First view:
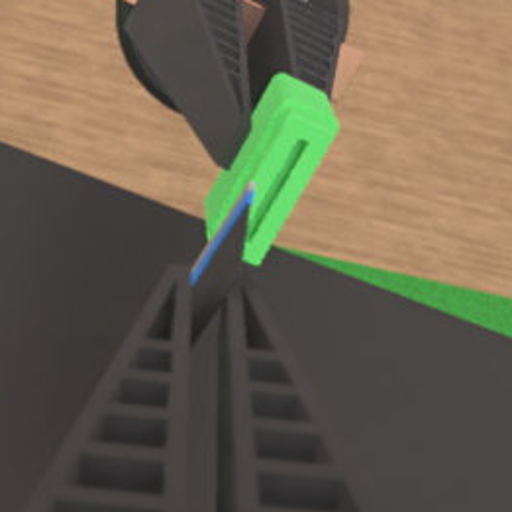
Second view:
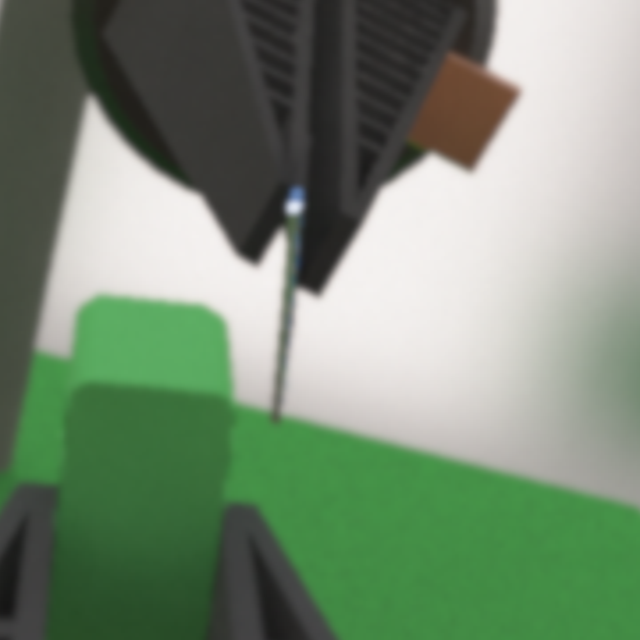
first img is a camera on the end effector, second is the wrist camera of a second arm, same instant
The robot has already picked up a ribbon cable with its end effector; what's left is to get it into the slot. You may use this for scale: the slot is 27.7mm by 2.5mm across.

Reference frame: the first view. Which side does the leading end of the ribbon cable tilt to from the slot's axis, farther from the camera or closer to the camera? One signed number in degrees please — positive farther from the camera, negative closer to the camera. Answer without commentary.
+2.1
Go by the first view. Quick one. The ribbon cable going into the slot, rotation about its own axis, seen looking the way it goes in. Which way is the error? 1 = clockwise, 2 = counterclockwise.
1
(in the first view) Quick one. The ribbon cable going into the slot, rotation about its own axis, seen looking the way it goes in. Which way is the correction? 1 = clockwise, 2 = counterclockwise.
2
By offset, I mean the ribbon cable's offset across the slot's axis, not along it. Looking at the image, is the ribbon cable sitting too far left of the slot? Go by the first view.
Yes
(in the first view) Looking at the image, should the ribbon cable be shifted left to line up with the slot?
No
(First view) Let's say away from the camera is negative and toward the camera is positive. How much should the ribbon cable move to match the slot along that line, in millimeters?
-11 mm
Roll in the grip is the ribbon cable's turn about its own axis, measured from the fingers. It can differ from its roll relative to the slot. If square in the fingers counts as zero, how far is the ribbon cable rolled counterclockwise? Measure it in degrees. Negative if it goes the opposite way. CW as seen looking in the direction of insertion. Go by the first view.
-24.2
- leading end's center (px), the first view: (216, 236)
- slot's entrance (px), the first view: (274, 192)
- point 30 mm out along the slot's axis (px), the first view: (288, 253)
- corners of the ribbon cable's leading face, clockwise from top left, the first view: (249, 180), (255, 183), (184, 290), (179, 287)
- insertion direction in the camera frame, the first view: [0.00, -0.37, 0.93]
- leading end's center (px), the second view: (284, 319)
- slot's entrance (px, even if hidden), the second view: (133, 467)
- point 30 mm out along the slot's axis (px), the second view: (135, 347)
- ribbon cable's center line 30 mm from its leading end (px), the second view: (297, 245)
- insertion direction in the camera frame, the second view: [-0.02, 0.36, -0.93]
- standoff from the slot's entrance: 40 mm
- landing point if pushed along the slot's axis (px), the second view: (308, 474)
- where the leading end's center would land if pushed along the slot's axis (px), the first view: (207, 156)
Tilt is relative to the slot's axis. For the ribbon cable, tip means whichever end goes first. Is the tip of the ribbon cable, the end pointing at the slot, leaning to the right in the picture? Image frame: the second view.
No
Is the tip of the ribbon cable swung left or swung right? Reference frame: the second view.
It's swung left.
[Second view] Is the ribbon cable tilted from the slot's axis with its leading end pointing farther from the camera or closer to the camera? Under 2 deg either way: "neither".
closer
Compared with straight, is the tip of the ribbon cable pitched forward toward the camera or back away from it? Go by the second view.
The tip is pitched forward toward the camera.
